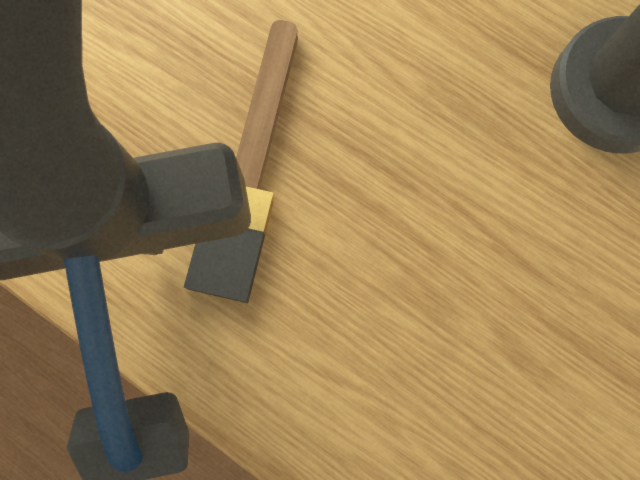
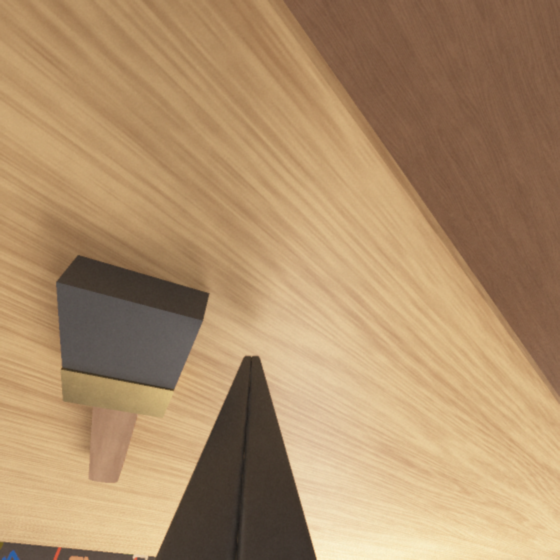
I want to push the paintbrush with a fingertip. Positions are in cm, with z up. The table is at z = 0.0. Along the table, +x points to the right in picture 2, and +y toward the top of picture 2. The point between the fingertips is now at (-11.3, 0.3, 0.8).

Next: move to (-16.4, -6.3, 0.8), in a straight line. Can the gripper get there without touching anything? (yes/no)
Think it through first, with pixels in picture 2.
Path of the gripper's tip: (252, 357) to (161, 431)
Height above the table: 0.8 cm to 0.8 cm
Nothing is in the way.
Answer: yes
